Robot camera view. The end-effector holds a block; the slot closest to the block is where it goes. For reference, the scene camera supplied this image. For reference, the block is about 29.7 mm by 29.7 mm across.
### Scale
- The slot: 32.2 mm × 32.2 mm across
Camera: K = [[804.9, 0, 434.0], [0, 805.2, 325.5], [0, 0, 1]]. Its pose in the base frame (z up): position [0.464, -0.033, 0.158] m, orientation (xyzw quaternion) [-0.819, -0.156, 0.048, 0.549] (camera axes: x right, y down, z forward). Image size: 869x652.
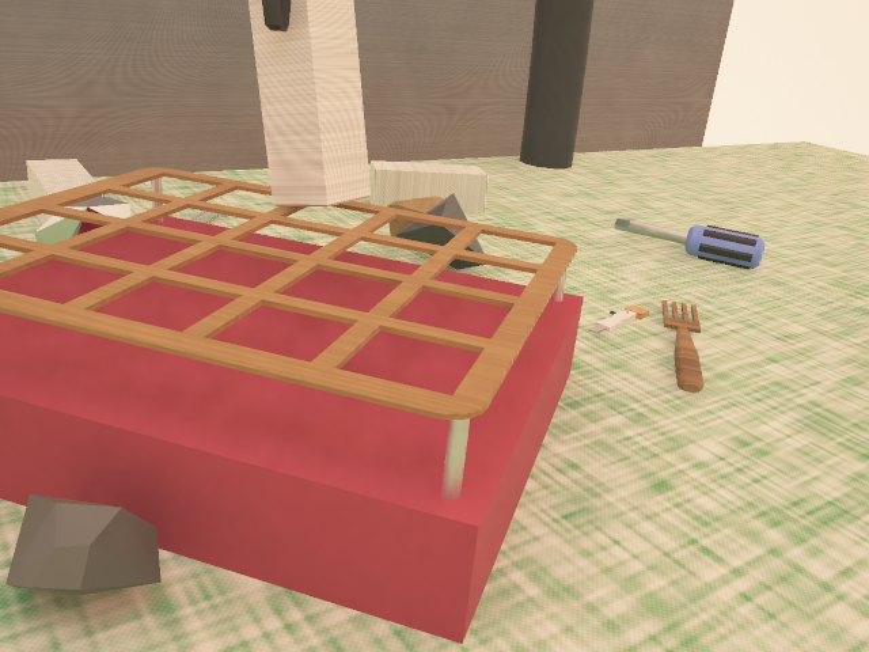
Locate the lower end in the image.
(322, 201)
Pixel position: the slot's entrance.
(332, 213)
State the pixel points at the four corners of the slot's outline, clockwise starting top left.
(280, 215), (314, 199), (381, 211), (351, 229)
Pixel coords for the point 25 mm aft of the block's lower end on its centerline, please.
(316, 142)
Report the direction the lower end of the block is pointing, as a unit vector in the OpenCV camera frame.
[0.07, 0.96, 0.27]
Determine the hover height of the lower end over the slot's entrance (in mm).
4
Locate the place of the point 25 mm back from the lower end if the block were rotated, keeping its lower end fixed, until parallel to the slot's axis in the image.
(325, 143)
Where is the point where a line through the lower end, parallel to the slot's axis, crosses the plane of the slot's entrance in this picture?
(322, 209)
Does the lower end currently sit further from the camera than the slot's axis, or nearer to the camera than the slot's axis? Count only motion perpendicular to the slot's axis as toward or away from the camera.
further
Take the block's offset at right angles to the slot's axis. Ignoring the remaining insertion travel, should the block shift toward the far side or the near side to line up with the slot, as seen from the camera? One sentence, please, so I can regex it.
It should shift toward the near side.
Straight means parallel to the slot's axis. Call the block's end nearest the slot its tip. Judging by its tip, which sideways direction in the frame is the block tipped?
Right
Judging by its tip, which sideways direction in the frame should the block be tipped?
Left
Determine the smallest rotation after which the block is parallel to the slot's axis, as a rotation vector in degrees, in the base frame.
[4, 11, 0]
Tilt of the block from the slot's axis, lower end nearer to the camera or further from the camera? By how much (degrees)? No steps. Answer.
8° nearer
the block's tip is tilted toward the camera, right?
yes
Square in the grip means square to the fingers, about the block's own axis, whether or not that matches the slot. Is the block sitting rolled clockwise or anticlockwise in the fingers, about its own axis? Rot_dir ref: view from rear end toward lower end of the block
clockwise
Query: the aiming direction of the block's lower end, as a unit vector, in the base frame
[0.19, -0.07, -0.98]
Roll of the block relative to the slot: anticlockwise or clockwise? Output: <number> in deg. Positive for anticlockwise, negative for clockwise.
-14
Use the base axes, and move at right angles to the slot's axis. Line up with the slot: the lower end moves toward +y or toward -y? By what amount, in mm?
3 mm -y
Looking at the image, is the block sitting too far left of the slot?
Yes
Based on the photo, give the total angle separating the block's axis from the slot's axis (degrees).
12
